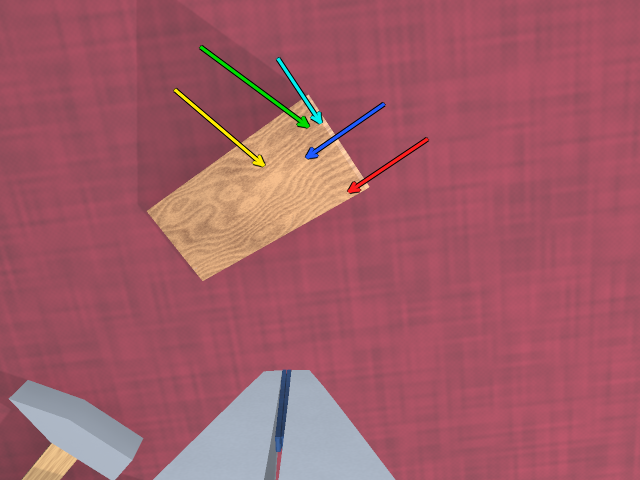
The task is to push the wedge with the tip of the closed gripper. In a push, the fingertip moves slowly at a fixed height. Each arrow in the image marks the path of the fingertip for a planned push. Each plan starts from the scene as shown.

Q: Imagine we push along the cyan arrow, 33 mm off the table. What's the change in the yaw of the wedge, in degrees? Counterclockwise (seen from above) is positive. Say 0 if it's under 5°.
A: -14

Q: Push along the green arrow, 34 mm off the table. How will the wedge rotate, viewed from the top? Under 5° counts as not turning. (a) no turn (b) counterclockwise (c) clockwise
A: c
